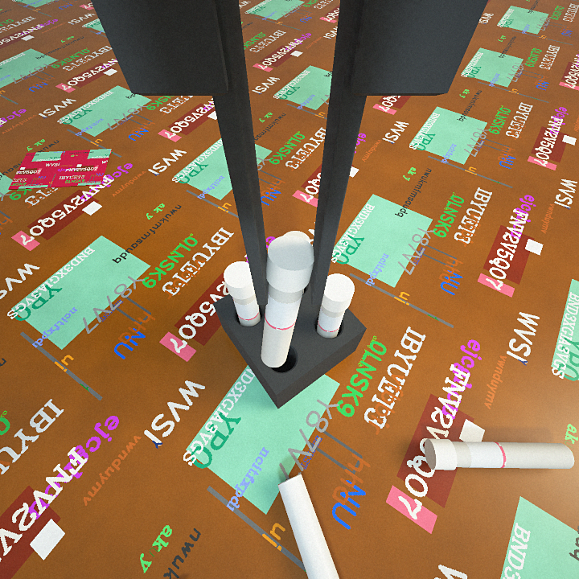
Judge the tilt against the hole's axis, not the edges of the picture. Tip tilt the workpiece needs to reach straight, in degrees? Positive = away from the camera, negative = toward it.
+6°
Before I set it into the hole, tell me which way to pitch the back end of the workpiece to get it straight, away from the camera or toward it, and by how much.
Toward the camera by 6°
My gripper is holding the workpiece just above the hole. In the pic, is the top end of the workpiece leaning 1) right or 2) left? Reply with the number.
1
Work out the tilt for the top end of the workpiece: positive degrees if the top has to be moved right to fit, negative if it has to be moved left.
-7°
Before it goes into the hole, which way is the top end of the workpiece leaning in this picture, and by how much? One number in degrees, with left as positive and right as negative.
-7°
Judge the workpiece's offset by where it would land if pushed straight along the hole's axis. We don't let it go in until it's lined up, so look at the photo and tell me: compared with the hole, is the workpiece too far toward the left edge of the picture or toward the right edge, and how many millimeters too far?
Toward the left edge, 4.2 mm
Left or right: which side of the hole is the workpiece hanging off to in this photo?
left
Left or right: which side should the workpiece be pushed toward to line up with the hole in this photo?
right
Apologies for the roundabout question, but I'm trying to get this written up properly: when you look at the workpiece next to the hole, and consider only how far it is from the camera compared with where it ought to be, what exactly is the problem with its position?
It's too close to the camera
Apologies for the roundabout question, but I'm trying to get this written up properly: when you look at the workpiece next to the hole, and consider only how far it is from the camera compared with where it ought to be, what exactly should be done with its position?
Move it farther from the camera
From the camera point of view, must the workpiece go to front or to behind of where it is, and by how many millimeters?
To behind, 4.8 mm
